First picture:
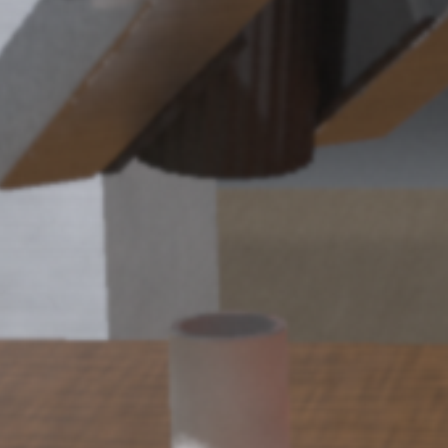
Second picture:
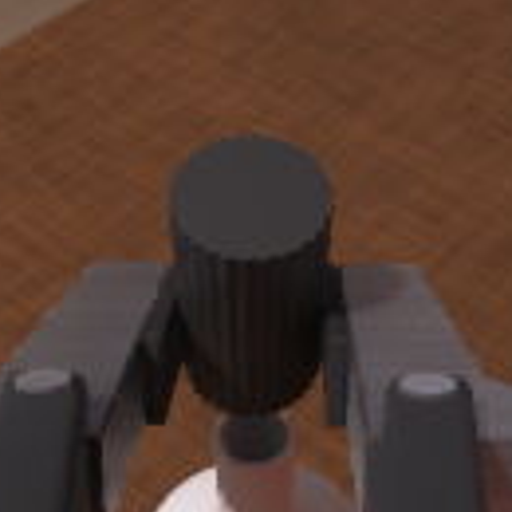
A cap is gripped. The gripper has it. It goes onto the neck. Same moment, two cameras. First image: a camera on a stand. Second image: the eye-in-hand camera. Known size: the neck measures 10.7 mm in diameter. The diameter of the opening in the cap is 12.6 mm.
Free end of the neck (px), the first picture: (227, 324)
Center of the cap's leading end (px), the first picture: (221, 153)
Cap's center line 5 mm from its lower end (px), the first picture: (223, 98)
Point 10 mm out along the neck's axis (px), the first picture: (224, 215)
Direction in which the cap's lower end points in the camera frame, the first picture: [-0.04, 0.94, 0.33]
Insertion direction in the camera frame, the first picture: [0.03, 0.97, 0.23]
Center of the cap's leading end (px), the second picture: (251, 358)
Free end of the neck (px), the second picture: (254, 435)
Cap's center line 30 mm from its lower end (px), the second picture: (250, 194)
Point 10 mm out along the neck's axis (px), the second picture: (253, 387)
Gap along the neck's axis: 15.6 mm
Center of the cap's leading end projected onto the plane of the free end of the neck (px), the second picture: (253, 435)
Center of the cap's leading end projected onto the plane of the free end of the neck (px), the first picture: (226, 325)

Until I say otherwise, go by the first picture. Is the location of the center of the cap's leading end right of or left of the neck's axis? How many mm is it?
Left, 0.1 mm

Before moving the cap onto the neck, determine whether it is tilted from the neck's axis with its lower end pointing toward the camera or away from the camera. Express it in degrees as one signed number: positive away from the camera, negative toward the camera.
6

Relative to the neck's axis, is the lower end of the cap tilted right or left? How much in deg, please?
Left, 4 degrees

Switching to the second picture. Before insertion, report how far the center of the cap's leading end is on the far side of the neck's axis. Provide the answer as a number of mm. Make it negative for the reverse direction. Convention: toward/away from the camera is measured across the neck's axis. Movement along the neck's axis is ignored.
0.0
